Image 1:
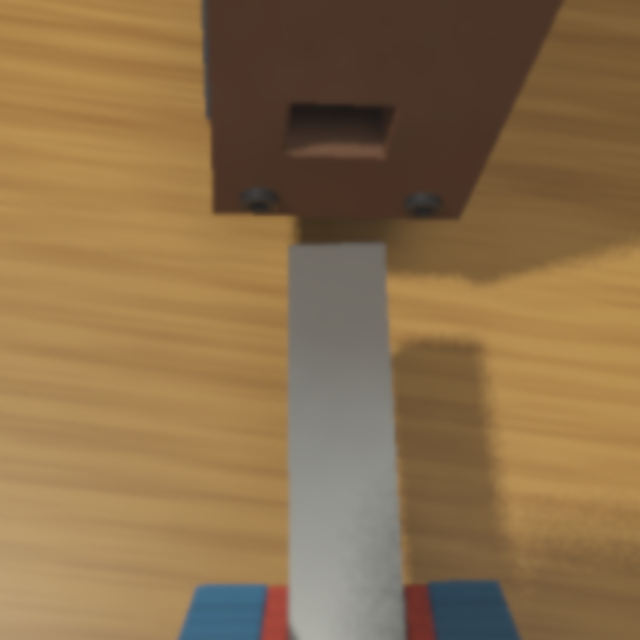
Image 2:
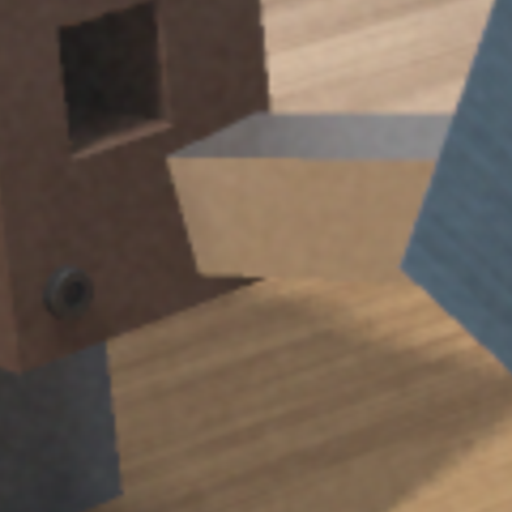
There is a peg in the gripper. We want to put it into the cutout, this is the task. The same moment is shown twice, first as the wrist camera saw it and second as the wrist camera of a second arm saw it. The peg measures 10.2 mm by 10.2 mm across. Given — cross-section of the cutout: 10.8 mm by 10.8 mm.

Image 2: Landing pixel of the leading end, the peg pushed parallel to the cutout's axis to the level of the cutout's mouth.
(128, 172)

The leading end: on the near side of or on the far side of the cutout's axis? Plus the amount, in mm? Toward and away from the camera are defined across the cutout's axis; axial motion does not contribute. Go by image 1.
far side, 8 mm

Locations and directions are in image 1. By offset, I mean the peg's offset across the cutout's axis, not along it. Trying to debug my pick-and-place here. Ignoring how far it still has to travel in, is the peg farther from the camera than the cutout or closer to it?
Farther

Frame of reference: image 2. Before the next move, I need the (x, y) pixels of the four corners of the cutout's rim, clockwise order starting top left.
(59, 30), (157, 0), (169, 123), (73, 155)

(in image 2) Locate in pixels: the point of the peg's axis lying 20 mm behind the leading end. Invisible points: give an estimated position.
(392, 197)

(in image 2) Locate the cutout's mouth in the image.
(115, 77)

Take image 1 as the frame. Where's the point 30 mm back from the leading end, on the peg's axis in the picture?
(344, 535)

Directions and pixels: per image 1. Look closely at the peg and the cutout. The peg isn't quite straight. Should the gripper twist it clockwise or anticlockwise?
clockwise

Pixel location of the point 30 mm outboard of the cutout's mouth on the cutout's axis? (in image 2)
(370, 126)

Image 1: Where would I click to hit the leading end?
(336, 264)

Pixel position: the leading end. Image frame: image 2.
(223, 193)

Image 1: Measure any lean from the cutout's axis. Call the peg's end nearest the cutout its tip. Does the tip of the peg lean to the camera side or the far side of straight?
It leans to the far side, by 8°.

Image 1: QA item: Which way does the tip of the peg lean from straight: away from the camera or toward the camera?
The tip leans 8° away from the camera.

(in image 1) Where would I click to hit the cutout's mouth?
(339, 131)

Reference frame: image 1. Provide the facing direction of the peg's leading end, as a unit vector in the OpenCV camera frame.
[-0.03, -0.88, 0.47]

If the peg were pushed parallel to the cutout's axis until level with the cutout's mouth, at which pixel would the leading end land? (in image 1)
(335, 167)

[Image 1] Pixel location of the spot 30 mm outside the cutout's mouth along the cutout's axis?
(343, 409)

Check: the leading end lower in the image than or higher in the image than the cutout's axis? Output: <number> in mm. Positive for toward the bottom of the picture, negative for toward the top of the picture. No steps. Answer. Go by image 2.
8

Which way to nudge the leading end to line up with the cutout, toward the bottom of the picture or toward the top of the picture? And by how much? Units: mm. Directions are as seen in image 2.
up, 8 mm
